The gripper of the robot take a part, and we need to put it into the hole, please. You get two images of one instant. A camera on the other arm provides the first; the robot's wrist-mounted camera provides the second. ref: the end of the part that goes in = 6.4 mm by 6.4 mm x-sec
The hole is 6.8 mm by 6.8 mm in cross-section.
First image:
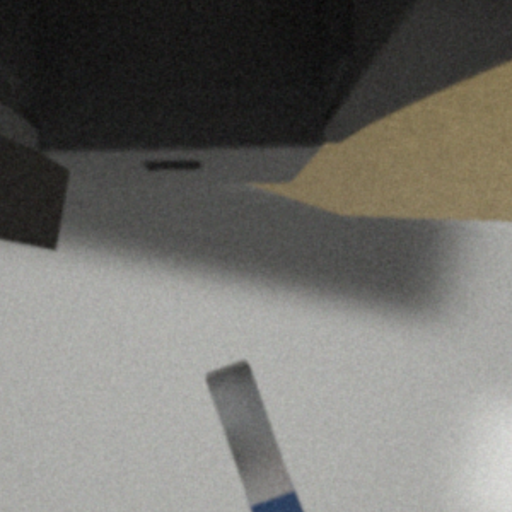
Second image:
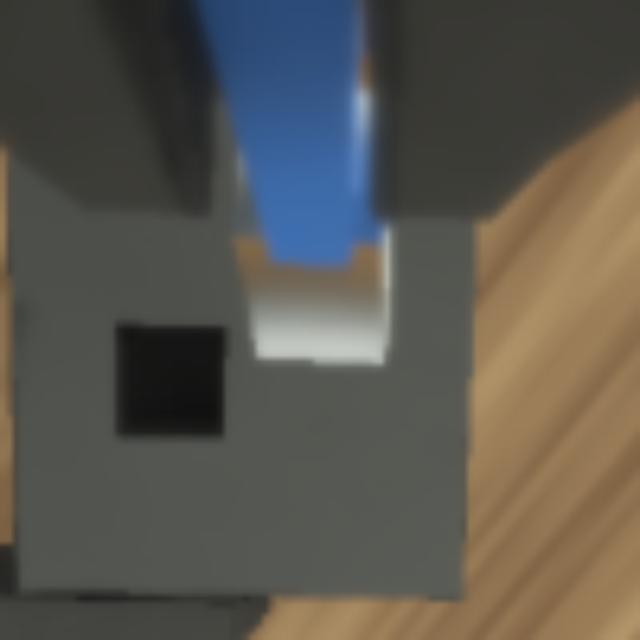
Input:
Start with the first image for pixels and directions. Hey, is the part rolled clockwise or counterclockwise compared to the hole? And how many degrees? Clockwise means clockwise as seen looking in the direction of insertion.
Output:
2° clockwise
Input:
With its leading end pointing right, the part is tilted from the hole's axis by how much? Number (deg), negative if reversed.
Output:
-18
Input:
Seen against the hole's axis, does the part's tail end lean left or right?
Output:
Right
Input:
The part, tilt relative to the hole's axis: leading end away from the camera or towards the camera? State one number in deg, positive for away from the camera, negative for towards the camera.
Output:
4
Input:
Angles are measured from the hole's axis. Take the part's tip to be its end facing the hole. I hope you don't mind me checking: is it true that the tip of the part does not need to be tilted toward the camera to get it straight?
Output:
No
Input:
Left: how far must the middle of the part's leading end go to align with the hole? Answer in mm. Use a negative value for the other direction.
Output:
6.3
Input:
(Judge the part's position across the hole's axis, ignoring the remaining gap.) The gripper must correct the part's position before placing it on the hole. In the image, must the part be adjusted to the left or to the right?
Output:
To the left
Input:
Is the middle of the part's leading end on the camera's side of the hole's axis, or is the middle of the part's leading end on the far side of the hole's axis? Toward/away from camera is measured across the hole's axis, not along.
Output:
Far side
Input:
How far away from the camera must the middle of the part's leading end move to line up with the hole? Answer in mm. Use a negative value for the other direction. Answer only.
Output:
-8.7
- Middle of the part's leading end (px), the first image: (226, 368)
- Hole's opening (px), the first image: (172, 165)
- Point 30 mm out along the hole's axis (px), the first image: (180, 408)
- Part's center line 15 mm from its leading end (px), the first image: (261, 466)
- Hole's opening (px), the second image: (170, 382)
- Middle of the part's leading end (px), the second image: (324, 299)
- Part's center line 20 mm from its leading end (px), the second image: (312, 155)
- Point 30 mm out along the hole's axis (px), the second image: (144, 422)
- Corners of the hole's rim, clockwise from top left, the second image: (115, 323), (225, 327), (225, 439), (116, 436)
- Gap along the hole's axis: 26.6 mm
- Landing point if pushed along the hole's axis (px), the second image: (315, 285)
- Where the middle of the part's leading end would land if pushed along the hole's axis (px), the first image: (222, 175)
